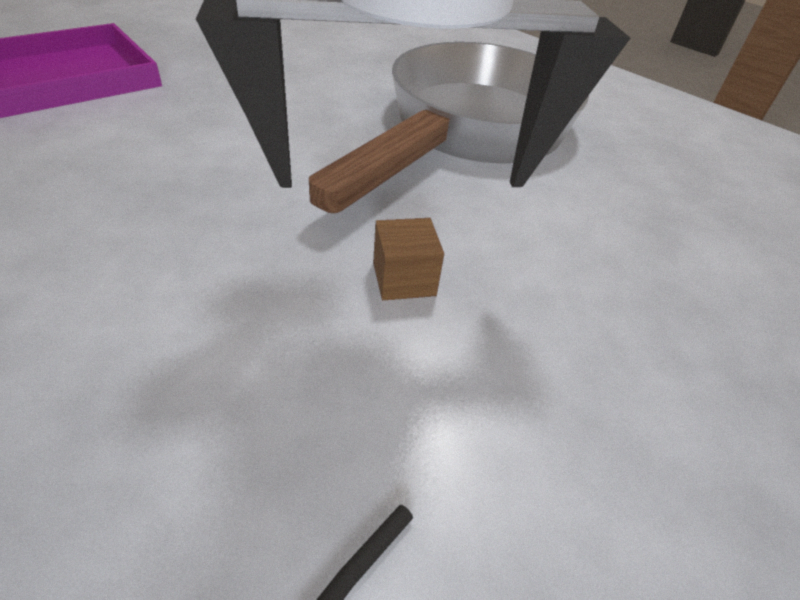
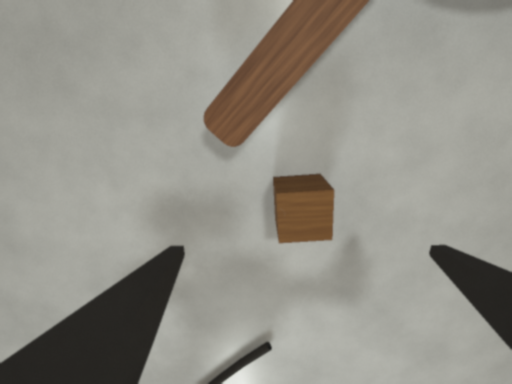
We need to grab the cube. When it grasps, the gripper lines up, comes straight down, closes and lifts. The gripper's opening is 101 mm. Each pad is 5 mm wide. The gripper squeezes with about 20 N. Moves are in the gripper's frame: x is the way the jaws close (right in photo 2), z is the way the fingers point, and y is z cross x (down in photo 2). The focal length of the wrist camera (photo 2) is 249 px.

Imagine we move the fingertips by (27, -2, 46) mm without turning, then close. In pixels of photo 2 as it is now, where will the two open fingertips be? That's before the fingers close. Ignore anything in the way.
(251, 201) and (425, 201)

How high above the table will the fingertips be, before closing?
13 mm

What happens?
It's held firmly, and lifts cleanly.

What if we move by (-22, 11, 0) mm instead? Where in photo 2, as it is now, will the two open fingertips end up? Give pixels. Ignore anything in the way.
(136, 271) and (372, 271)

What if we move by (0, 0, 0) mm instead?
(184, 249) and (430, 249)

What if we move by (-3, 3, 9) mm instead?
(183, 242) and (407, 242)

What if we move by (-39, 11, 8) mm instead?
(105, 261) and (326, 260)

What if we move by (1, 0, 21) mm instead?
(197, 225) and (403, 224)

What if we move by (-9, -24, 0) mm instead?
(153, 196) and (420, 195)

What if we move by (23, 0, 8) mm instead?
(241, 239) and (469, 238)
